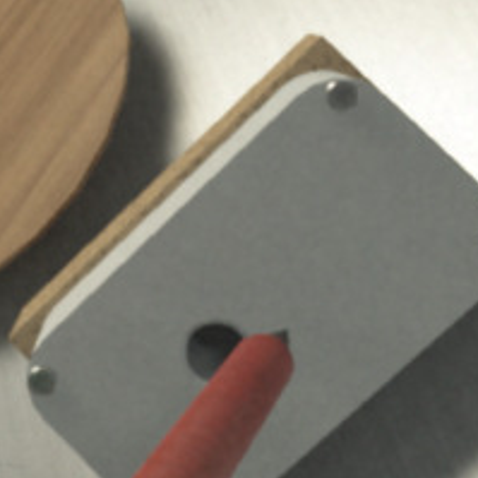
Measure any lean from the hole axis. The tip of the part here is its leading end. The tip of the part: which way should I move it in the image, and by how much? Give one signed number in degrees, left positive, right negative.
14°
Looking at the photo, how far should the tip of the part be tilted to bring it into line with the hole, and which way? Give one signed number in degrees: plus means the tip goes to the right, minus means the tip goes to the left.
-14°
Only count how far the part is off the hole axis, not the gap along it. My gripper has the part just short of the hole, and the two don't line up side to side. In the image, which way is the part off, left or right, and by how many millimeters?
Right, 11.4 mm
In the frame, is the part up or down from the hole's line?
It's up from the line in the frame.
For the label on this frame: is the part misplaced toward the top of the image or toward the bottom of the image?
Top
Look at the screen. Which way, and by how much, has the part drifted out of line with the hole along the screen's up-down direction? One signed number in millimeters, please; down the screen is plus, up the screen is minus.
-7.1 mm
